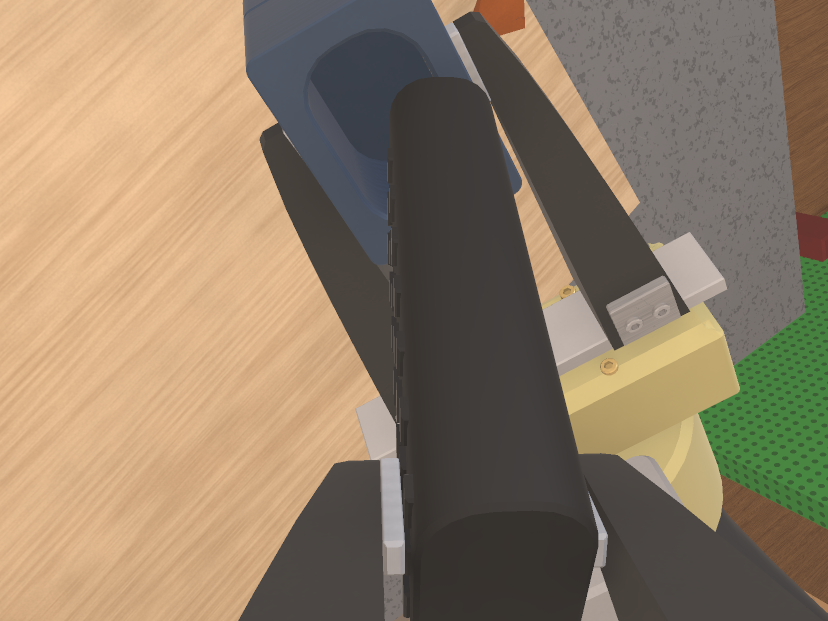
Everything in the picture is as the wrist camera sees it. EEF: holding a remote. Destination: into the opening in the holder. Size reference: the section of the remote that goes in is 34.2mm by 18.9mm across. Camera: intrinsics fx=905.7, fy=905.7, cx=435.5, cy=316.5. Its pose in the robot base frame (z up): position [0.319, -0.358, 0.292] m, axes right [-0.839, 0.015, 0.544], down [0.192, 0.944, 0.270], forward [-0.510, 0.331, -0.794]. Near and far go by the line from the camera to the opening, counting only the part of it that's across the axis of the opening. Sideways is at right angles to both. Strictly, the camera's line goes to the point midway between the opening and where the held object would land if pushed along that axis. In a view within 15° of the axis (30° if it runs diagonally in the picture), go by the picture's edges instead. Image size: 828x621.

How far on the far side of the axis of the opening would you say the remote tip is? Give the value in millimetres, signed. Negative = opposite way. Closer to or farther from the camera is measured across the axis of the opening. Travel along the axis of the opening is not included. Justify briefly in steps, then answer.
Leading end at [439, 160], opening at [393, 131]
Gap along the axis ≈ 6.1 mm
Pushed straight in, it lands at [433, 147]
Its miss has a component of 30.0 px away from the camera
Scale that way ≈ 4.76 px/mm
Offset = 30.0 / 4.76 = 6.3 mm
=> 6.3
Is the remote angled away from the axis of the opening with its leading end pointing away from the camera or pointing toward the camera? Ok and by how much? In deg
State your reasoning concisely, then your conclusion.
If it were straight, the remote would be seen about 27° from end-on
It's seen about 30° from end-on
Its tail end leans 30 - 27 = 3° away from the camera, so its leading end points toward the camera
=> Toward, 3°
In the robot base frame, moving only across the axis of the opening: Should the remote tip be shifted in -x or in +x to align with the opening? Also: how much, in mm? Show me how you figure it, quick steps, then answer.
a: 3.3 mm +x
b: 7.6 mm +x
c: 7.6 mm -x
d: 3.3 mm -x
Move right ≈ -5.9 mm, along [-0.82, -0.37, 0.44]
Move away from the camera ≈ -6.3 mm, along [-0.44, 0.89, -0.07]
x: -5.9 × -0.82 + -6.3 × -0.44 = 7.6 mm
=> b
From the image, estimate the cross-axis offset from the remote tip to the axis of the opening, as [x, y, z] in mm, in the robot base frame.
[7.6, -3.4, -2.1]
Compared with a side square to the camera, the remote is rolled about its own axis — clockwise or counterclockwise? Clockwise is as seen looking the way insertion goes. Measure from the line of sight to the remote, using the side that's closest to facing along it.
Clockwise
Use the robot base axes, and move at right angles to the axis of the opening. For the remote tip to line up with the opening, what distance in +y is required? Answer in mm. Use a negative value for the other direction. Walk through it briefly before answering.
Move right ≈ -5.9 mm, along [-0.82, -0.37, 0.44]
Move away from the camera ≈ -6.3 mm, along [-0.44, 0.89, -0.07]
y: -5.9 × -0.37 + -6.3 × 0.89 = -3.4 mm
=> -3.4
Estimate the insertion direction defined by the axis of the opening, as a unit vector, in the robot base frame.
[-0.36, -0.25, -0.90]
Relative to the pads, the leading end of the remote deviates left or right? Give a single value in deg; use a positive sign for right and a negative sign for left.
0
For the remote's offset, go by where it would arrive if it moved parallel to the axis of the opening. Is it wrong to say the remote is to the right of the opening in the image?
No
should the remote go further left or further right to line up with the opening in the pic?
further left
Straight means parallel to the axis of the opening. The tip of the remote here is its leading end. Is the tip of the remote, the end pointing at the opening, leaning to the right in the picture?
Yes
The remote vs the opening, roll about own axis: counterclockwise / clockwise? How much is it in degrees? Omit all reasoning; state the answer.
Clockwise, 28°
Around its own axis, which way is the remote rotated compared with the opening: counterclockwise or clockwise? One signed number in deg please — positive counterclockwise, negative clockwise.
-28
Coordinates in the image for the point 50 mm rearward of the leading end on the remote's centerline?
[462, 328]
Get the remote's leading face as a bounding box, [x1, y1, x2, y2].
[392, 78, 487, 231]
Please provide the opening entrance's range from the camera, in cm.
17.8 cm
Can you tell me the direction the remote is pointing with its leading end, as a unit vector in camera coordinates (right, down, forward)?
[-0.07, -0.63, 0.77]
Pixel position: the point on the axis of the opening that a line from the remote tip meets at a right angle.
[398, 144]
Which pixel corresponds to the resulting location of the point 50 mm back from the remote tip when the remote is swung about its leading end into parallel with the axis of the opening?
[504, 300]
